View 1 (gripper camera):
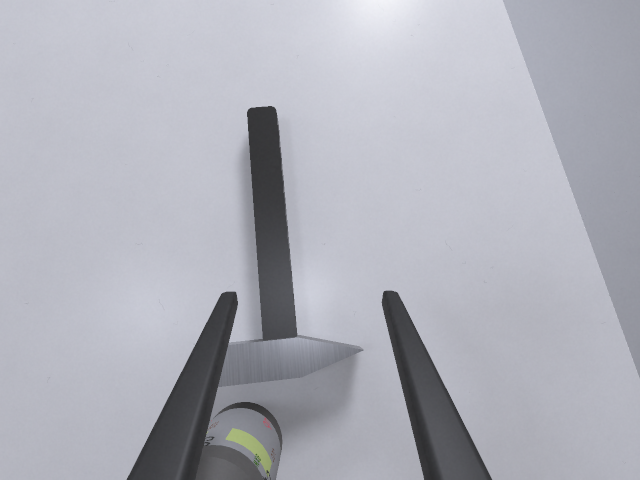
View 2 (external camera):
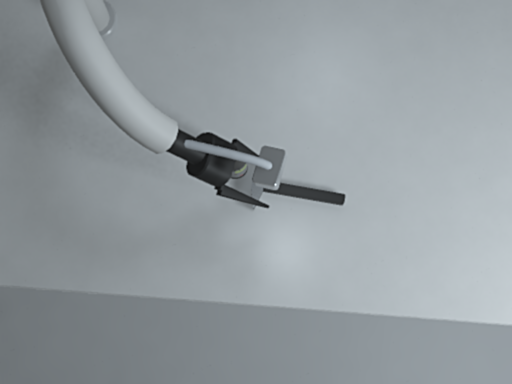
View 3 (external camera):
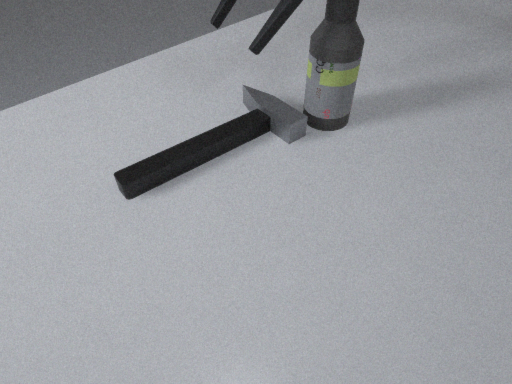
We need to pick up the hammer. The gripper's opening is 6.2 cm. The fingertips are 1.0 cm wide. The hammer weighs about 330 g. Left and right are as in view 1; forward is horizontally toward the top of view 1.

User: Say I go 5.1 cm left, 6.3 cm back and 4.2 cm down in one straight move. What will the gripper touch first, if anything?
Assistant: The bottle
